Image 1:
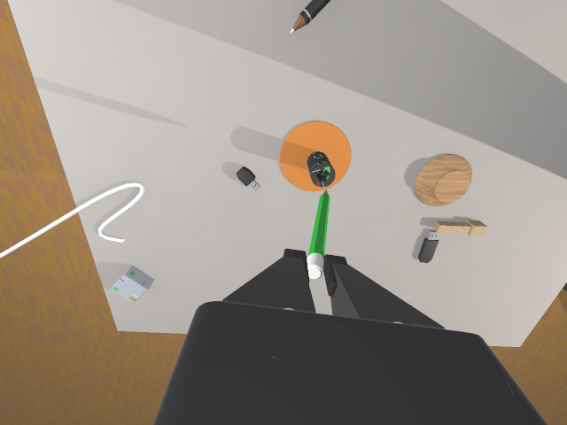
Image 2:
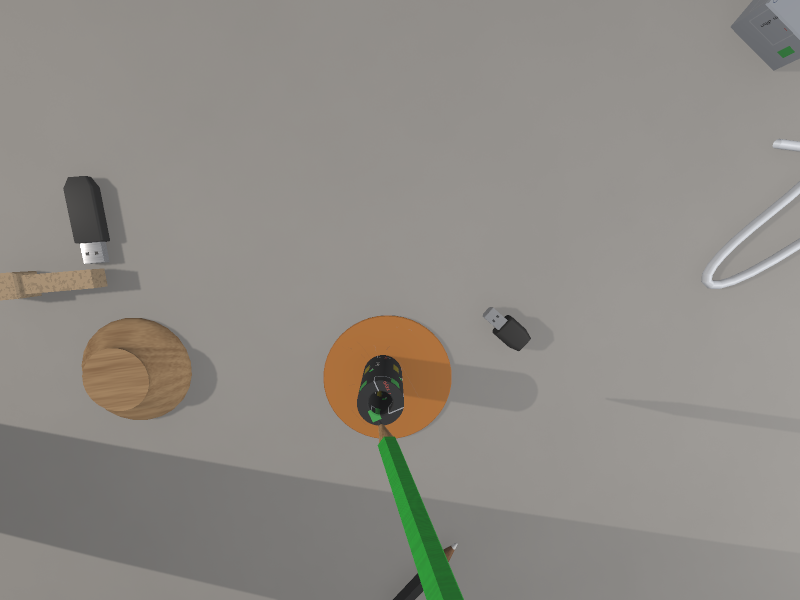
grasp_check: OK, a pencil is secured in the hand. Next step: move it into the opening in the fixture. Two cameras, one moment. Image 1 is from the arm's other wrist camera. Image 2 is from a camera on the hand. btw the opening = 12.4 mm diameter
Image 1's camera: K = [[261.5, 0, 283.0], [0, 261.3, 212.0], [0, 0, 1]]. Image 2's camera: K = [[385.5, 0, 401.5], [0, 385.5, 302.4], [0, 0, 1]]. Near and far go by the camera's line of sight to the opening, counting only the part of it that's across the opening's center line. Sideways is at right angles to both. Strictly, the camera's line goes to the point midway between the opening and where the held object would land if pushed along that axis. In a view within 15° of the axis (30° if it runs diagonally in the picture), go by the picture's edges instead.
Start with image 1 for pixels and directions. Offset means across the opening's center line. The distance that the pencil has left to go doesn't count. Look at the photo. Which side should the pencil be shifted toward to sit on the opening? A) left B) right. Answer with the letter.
B
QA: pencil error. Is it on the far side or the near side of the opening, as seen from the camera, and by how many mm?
Far side, 2.8 mm
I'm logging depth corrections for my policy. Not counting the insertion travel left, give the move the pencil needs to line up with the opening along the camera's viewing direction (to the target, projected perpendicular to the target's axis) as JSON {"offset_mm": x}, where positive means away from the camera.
{"offset_mm": -2.8}
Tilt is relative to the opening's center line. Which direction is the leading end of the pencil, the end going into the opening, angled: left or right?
right
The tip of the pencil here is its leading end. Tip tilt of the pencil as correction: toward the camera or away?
As correction, the tip should be tilted 7.5° toward the camera.
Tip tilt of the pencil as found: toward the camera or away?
As found, the tip is tilted 7.5° away from the camera.
